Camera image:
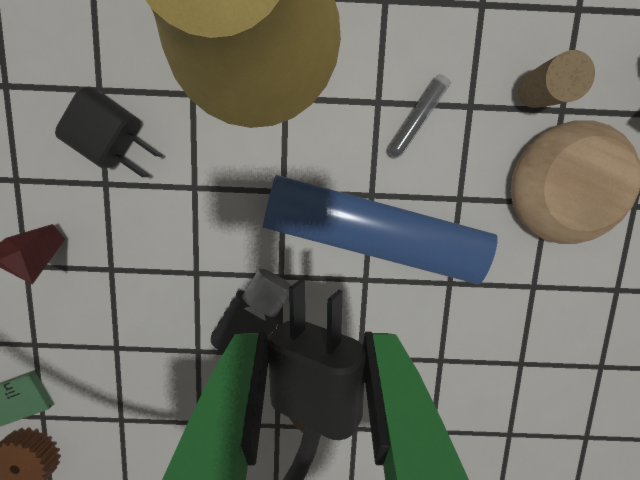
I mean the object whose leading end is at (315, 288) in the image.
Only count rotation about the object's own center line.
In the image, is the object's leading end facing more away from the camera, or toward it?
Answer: toward
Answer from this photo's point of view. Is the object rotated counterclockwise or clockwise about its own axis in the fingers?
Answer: clockwise
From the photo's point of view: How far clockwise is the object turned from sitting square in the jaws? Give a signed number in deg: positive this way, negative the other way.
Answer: +31
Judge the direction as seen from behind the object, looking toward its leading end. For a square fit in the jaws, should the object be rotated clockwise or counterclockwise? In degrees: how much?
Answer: 31° clockwise
